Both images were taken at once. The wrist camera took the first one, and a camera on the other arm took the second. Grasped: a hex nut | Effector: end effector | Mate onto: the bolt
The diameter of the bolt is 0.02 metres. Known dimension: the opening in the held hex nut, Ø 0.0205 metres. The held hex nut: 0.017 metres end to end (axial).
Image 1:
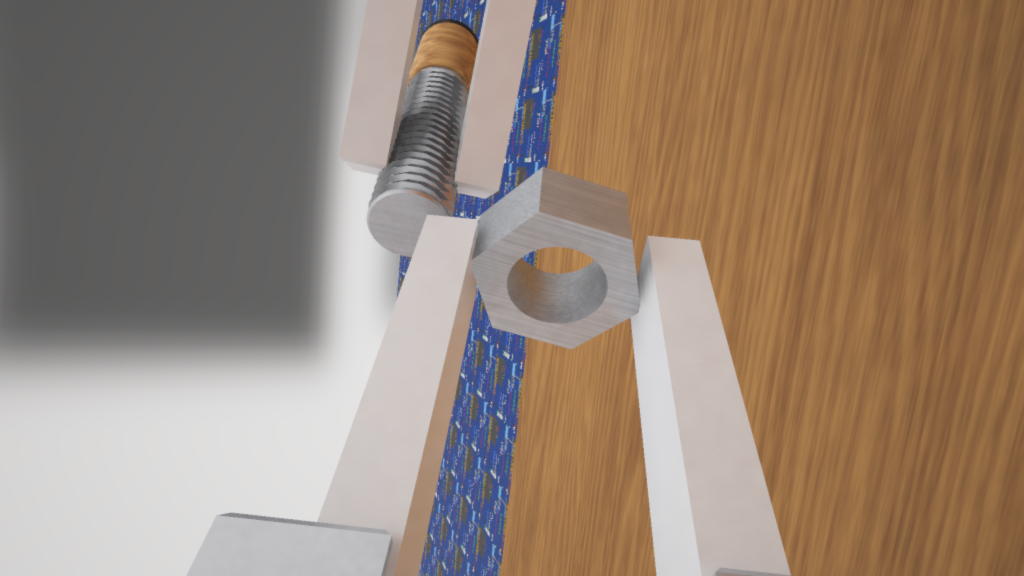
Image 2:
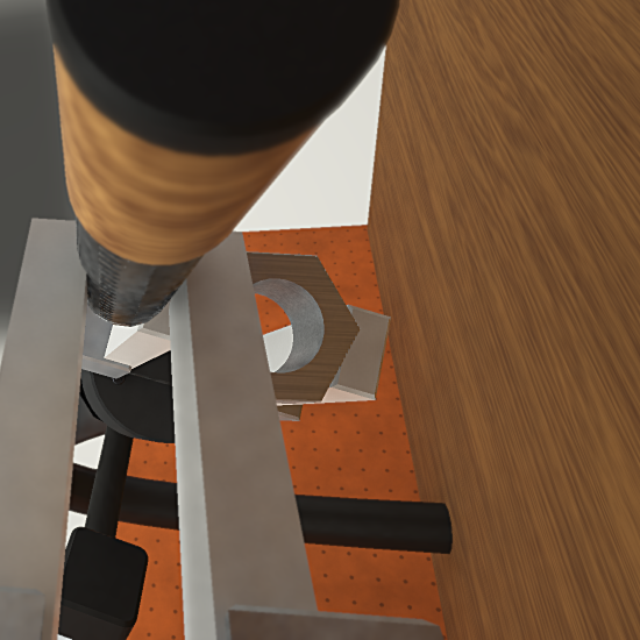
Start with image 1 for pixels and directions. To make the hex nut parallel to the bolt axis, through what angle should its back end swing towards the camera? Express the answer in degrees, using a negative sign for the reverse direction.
-2
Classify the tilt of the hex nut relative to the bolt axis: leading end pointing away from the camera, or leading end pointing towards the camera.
Away
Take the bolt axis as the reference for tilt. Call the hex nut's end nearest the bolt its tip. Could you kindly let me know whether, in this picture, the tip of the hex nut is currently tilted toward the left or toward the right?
The tip is tilted toward the right.
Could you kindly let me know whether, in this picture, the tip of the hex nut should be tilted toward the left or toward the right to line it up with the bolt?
The tip should be tilted toward the left.
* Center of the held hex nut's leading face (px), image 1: [558, 238]
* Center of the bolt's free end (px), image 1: [408, 226]
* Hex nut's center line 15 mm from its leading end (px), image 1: [557, 281]
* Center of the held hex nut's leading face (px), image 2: [277, 325]
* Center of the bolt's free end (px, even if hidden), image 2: [125, 281]
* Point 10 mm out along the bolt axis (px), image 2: [123, 289]
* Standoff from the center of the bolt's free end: 1.7 mm
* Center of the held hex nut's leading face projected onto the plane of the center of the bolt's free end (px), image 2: [280, 324]
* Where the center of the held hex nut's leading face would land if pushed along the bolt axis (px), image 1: [558, 233]
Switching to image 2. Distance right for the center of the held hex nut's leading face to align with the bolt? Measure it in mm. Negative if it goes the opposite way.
-32.8
